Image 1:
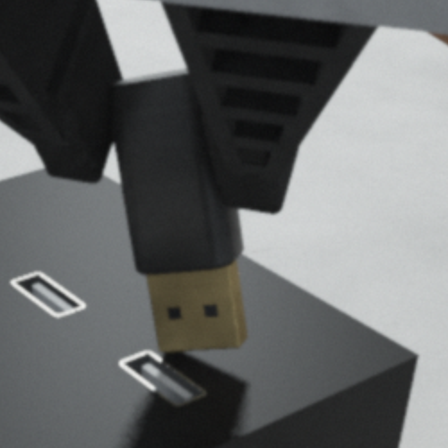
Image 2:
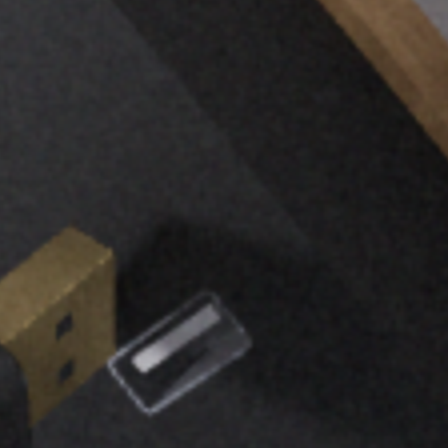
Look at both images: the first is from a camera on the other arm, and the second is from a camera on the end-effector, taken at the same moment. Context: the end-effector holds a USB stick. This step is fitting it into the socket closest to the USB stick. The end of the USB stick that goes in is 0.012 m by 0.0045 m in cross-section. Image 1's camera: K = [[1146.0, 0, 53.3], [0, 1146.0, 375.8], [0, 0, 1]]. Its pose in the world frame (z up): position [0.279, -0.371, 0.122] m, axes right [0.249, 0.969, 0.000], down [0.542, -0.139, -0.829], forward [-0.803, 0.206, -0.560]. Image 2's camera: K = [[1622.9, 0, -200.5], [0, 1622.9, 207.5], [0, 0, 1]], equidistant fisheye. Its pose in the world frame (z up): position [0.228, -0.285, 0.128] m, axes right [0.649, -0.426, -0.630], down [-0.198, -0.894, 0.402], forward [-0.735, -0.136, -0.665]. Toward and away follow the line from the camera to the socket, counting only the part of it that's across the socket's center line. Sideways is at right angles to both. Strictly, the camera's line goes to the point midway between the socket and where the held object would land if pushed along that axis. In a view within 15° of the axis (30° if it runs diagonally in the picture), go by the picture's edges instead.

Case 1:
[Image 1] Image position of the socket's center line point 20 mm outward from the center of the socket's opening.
[170, 249]
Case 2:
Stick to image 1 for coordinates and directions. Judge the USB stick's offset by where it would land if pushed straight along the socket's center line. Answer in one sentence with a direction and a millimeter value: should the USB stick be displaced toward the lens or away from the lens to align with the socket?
It should be displaced 5.8 mm toward the lens.
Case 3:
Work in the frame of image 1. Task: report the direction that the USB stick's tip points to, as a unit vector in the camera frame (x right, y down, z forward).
[0.19, 0.94, 0.30]
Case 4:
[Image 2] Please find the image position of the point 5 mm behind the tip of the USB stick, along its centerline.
[49, 328]
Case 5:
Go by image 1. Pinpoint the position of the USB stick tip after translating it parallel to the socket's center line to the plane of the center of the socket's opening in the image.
[202, 358]
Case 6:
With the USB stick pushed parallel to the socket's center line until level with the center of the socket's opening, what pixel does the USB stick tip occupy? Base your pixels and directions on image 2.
[108, 278]
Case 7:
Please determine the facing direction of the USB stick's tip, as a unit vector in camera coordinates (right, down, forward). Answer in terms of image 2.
[0.75, -0.54, 0.38]
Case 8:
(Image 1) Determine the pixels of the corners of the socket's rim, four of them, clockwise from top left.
[120, 363], [148, 352], [205, 393], [177, 405]
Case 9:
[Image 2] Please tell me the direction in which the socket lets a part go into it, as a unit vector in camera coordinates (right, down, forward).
[0.63, -0.40, 0.66]
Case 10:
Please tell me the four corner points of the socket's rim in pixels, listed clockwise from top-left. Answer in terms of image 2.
[109, 363], [209, 291], [249, 342], [148, 411]
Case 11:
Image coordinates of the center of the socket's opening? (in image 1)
[162, 378]
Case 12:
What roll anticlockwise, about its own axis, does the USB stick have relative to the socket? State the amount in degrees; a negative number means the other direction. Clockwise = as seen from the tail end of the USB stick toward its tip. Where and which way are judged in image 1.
33
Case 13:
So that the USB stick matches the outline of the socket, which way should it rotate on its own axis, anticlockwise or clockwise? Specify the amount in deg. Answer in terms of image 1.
clockwise, 33°
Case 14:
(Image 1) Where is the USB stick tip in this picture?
[203, 345]
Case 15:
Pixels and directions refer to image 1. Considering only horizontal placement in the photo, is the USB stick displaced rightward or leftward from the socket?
It's displaced rightward.
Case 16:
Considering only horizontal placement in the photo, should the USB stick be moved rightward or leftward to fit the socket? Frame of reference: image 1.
It should be moved leftward.
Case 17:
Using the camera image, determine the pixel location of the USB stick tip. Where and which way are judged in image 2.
[94, 290]
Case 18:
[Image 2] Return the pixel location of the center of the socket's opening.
[177, 353]
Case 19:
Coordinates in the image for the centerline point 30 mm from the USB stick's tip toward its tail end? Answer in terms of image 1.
[170, 133]
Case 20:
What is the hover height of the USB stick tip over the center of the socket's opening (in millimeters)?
2.1 mm
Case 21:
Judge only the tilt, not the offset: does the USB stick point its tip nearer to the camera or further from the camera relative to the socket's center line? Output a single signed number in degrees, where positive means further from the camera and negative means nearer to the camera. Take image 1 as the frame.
-15
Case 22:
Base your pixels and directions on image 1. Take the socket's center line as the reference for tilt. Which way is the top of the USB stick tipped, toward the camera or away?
away
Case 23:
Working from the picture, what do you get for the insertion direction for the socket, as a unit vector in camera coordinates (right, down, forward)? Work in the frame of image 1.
[0.00, 0.83, 0.56]
